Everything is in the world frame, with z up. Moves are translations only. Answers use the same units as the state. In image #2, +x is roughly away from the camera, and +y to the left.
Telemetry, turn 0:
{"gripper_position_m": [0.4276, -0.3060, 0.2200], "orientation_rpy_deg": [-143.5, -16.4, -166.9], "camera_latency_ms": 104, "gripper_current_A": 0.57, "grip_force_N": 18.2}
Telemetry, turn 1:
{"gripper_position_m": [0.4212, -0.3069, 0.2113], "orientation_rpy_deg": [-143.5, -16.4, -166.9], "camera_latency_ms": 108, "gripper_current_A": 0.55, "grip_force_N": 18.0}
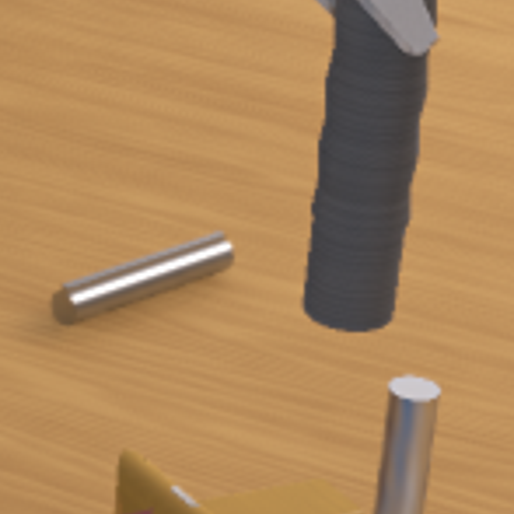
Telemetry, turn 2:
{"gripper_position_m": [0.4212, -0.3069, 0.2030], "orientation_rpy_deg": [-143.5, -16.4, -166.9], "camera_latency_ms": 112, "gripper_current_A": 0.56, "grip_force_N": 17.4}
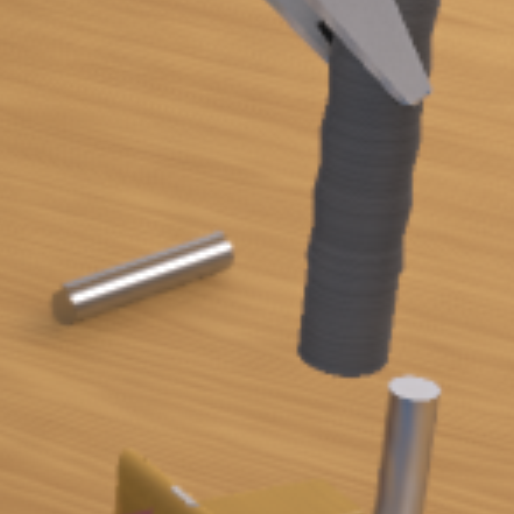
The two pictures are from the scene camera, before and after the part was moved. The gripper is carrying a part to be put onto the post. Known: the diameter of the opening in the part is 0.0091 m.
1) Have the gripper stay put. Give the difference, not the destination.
[0.0000, 0.0000, 0.0000]

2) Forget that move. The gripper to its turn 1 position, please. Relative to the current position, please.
[0.0000, 0.0000, 0.0083]
